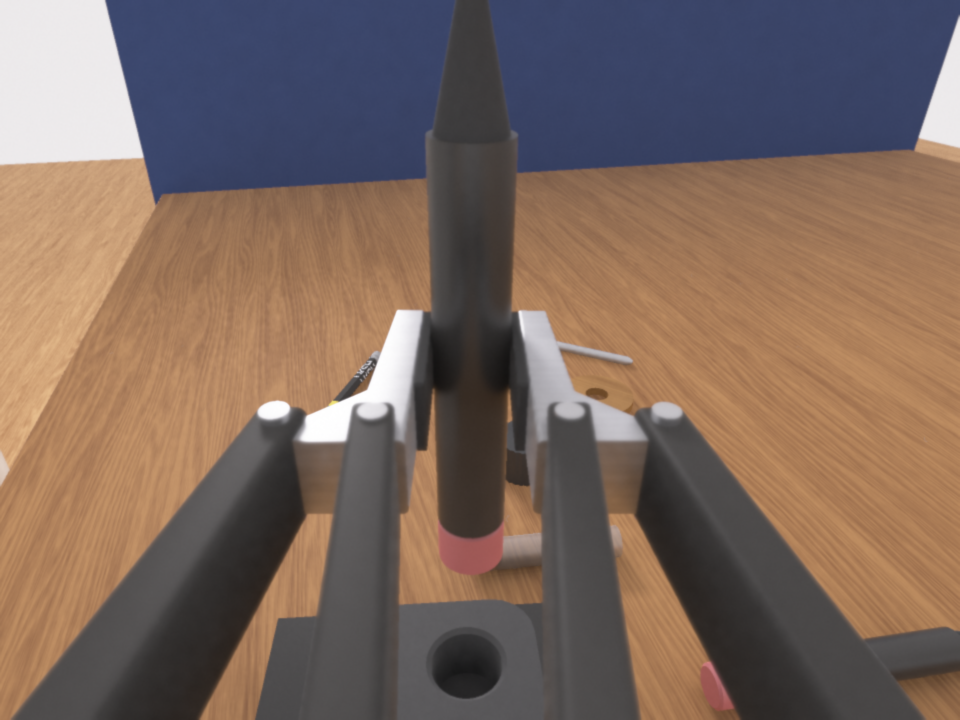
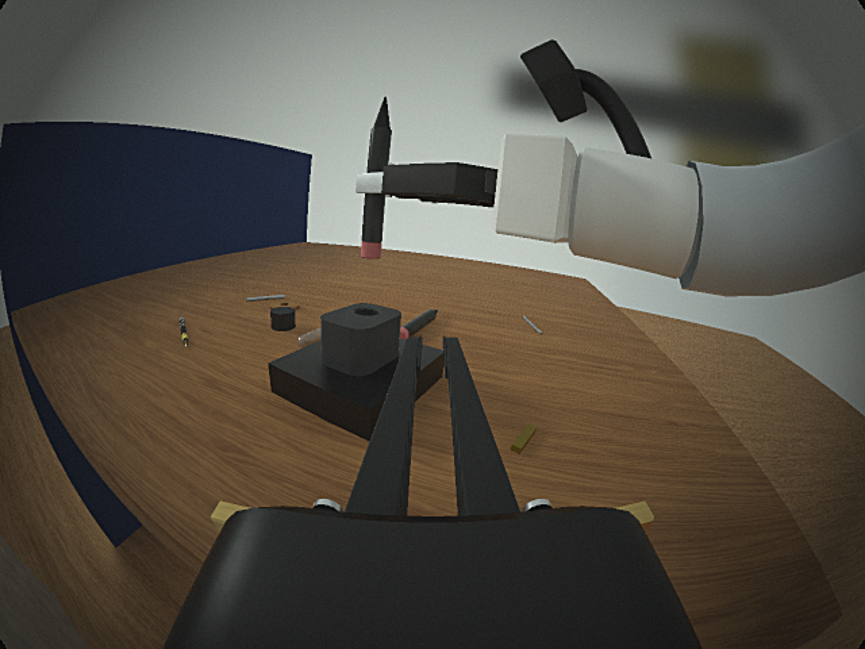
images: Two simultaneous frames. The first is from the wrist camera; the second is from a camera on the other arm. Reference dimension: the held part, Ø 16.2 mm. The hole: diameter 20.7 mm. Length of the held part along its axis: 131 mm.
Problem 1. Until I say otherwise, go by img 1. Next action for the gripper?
It's lined up and straight, so slide it straight in.
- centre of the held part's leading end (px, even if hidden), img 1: (470, 552)
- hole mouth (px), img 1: (466, 661)
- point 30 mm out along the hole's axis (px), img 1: (466, 590)
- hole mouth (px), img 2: (367, 311)
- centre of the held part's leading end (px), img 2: (370, 257)
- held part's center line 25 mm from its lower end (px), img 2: (372, 226)
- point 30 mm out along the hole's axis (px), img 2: (368, 275)
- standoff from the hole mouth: 44.1 mm
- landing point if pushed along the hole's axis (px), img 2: (368, 311)
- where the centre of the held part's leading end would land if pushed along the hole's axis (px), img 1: (470, 662)
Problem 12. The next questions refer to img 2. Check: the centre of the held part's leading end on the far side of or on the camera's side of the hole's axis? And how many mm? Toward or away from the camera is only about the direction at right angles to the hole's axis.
0.8 mm to the far side
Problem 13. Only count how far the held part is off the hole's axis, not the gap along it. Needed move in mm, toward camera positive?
0.8 mm
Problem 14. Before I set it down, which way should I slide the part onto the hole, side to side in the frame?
Left
